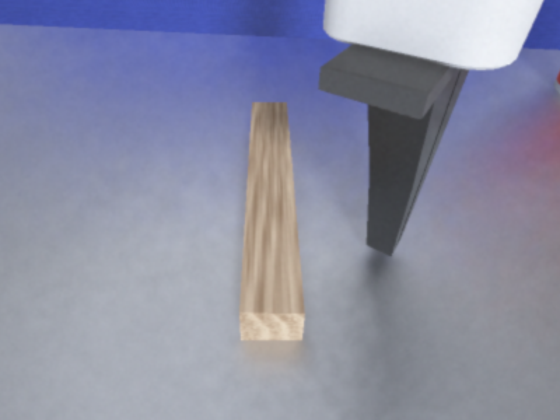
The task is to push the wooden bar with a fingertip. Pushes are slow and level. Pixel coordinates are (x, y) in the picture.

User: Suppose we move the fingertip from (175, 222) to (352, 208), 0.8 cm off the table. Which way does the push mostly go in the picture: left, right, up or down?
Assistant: right

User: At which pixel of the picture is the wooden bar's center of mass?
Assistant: (270, 188)

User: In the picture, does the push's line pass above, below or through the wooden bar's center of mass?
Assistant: Below it

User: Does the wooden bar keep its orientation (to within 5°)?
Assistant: No.
